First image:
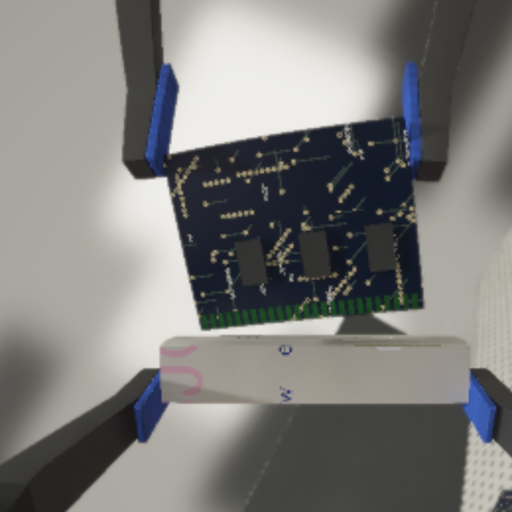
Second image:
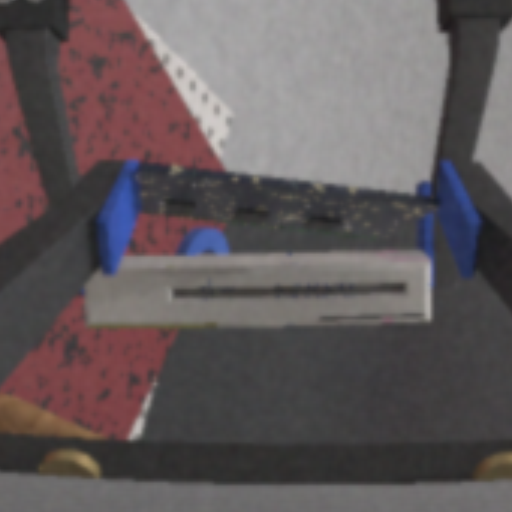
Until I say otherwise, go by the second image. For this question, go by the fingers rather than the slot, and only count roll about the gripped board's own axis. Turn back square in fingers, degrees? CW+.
-5°
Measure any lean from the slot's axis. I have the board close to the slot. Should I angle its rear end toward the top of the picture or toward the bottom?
Bottom
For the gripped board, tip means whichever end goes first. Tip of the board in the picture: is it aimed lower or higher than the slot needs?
lower
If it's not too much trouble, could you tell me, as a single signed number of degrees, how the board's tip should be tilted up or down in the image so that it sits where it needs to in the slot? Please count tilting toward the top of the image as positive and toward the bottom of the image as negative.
+17°
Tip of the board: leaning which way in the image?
Left
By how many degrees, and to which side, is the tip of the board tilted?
8° to the left
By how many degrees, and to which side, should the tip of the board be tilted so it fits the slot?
8° to the right
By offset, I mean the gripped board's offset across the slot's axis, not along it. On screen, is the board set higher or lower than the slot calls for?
higher
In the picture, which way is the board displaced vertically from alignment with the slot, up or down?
Up
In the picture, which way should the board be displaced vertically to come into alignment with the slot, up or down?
Down
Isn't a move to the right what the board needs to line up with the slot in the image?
Yes
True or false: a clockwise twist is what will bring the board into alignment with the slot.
False
